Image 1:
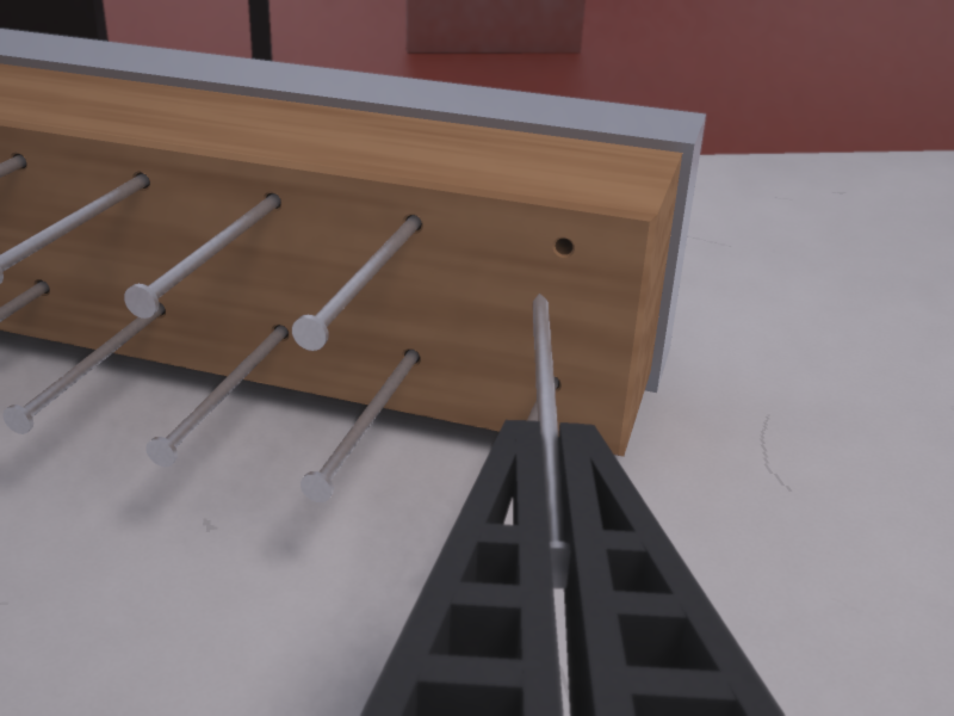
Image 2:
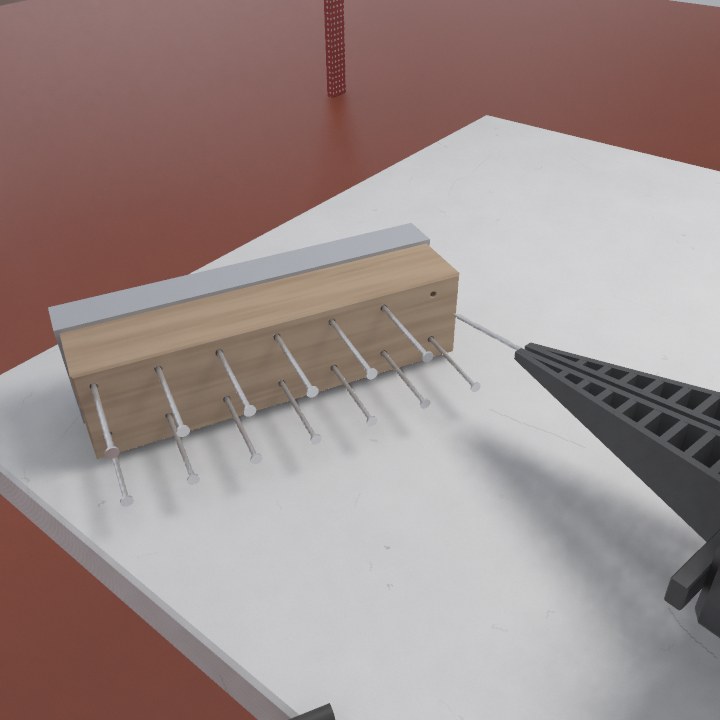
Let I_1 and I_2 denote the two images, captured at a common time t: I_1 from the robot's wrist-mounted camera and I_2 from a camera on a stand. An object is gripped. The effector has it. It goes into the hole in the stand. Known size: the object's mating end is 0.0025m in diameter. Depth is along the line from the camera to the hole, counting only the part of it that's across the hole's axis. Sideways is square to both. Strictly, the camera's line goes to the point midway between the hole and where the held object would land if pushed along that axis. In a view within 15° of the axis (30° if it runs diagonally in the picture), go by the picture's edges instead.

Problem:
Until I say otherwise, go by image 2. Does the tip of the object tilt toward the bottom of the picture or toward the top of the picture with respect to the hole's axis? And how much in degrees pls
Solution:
13.1 degrees down
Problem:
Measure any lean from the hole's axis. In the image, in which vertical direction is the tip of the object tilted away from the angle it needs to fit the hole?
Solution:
Down
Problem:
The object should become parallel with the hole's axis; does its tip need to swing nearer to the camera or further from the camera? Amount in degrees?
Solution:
7.9 degrees further
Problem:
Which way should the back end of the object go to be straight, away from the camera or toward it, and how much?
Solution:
Toward the camera, 7.9 degrees.
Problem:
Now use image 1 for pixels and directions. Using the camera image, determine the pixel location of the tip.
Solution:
(539, 294)
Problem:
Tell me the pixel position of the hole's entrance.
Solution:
(563, 247)
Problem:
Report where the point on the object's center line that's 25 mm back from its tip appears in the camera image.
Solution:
(544, 367)
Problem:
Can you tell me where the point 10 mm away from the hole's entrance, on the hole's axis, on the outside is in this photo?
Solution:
(550, 269)
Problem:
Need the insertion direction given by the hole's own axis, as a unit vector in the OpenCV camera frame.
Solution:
[0.30, -0.47, 0.83]
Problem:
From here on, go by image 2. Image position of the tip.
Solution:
(453, 313)
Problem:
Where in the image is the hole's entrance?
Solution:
(433, 294)
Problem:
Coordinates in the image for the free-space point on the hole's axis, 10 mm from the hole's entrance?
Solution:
(443, 304)
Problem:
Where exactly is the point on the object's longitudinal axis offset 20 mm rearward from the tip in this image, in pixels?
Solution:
(484, 330)
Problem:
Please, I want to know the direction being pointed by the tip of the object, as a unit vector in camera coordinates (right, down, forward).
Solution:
[-0.64, -0.43, 0.63]
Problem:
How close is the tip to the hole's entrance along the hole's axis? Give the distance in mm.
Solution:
19.4 mm
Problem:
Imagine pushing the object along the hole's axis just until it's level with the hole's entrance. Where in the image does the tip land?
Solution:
(434, 294)
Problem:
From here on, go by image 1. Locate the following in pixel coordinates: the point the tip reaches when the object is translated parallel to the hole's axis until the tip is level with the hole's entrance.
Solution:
(565, 248)
